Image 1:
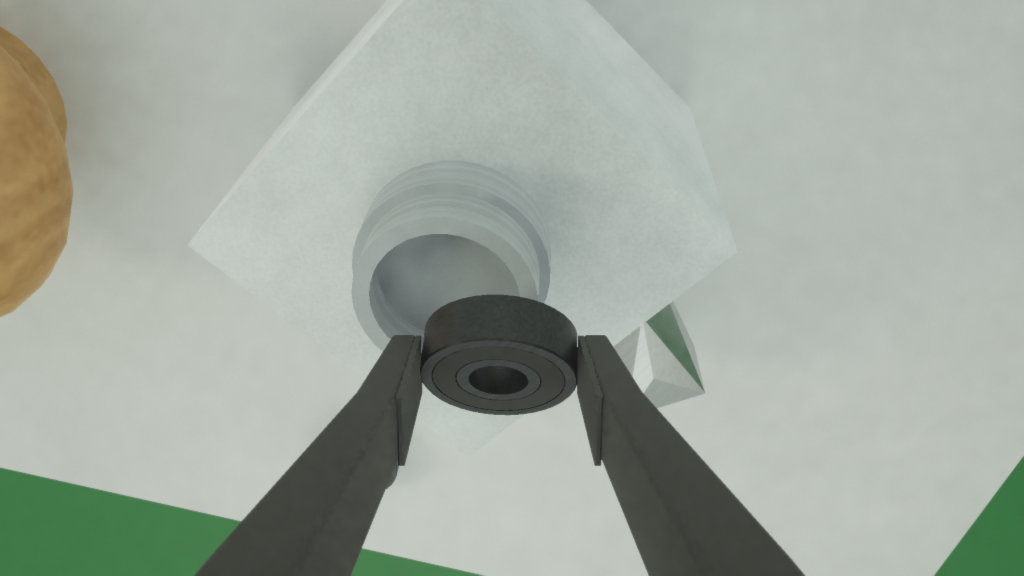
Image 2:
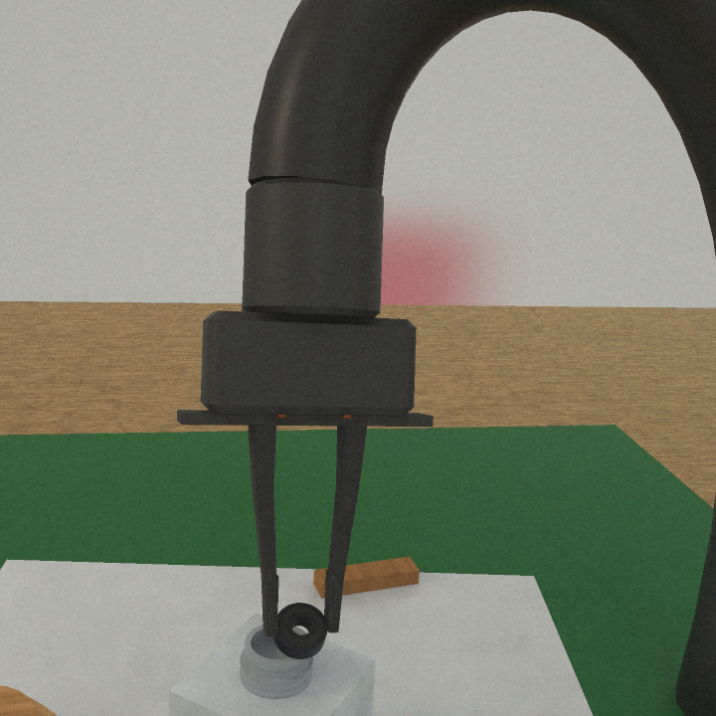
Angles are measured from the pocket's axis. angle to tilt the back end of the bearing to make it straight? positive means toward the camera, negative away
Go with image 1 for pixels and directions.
+24°
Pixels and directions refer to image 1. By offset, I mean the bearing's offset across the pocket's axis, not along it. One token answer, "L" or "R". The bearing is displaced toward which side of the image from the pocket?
R
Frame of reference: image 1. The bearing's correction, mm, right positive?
-11.2 mm
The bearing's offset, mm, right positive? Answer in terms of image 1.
11.2 mm
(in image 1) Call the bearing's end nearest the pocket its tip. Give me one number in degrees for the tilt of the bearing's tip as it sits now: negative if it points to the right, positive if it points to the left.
+4°
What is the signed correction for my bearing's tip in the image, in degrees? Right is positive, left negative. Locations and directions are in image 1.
4°
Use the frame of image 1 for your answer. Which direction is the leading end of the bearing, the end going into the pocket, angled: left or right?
left
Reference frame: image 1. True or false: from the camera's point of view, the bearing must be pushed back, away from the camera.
False
